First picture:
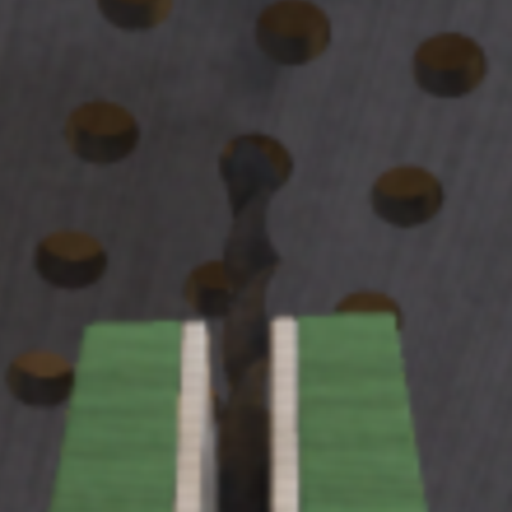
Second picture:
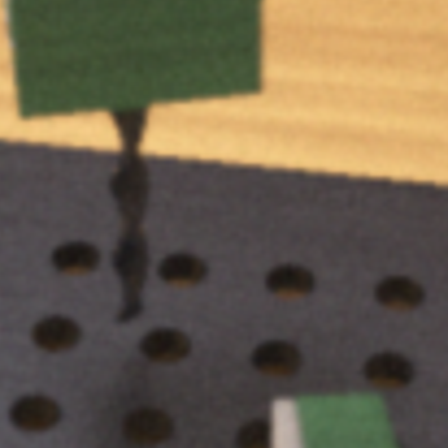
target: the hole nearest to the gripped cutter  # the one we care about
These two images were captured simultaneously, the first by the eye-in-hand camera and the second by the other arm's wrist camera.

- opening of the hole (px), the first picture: (255, 165)
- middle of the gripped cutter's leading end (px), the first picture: (254, 159)
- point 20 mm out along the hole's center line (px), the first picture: (252, 341)
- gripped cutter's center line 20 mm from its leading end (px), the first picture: (251, 341)
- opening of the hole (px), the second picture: (165, 345)
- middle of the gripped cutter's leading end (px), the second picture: (130, 313)
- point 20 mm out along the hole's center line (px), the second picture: (166, 187)
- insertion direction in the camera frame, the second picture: [0.02, 0.68, 0.73]
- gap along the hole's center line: 5 mm
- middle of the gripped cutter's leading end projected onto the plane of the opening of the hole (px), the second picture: (130, 347)
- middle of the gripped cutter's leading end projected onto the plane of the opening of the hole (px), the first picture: (255, 122)
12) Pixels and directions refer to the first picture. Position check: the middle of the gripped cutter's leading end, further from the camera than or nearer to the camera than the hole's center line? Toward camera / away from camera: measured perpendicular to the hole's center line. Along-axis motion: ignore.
nearer
